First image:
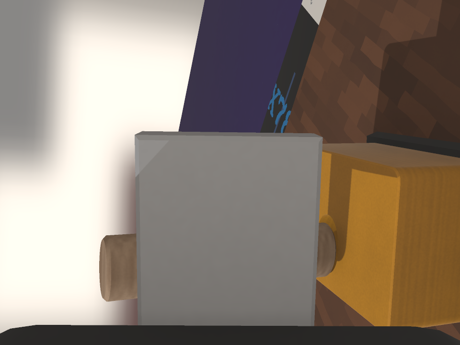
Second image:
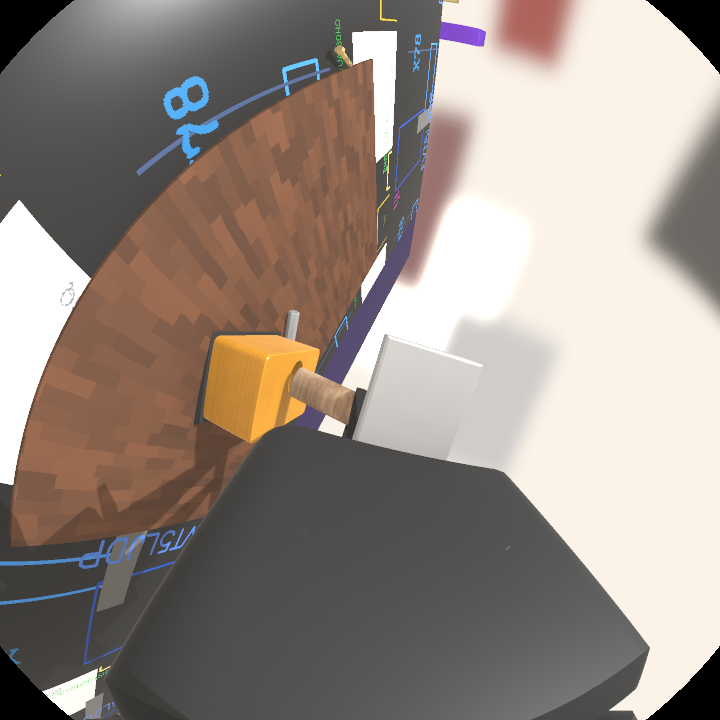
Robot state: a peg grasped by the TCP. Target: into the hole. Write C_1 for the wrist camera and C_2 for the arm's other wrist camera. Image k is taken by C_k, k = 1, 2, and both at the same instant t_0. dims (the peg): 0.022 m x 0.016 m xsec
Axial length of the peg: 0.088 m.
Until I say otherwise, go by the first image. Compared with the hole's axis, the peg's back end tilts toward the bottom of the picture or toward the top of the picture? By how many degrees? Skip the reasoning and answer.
0°
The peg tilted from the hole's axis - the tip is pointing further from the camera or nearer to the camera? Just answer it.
further
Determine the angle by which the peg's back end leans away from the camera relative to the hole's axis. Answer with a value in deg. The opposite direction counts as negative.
-8
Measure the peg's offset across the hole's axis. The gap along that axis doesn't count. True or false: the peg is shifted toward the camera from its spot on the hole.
True
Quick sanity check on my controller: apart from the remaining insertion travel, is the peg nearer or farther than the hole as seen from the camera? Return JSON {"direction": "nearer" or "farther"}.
{"direction": "nearer"}
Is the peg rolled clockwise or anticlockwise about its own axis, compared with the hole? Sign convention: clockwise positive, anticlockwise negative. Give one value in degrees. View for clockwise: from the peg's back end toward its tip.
0
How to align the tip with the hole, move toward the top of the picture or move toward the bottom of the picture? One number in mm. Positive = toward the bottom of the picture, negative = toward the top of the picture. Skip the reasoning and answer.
-2.3
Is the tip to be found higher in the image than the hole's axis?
no
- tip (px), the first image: (325, 249)
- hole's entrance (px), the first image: (326, 243)
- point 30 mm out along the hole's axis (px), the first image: (259, 249)
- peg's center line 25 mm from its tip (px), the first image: (271, 254)
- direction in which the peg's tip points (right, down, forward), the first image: [0.91, -0.01, 0.42]
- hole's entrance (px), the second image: (295, 377)
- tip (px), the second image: (296, 381)
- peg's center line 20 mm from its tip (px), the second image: (320, 393)
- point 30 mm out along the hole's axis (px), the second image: (333, 391)
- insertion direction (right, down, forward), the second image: [-0.93, -0.31, 0.20]
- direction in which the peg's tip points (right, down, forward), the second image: [-0.87, -0.36, 0.32]
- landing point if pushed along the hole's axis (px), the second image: (290, 379)
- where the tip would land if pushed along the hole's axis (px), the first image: (336, 248)
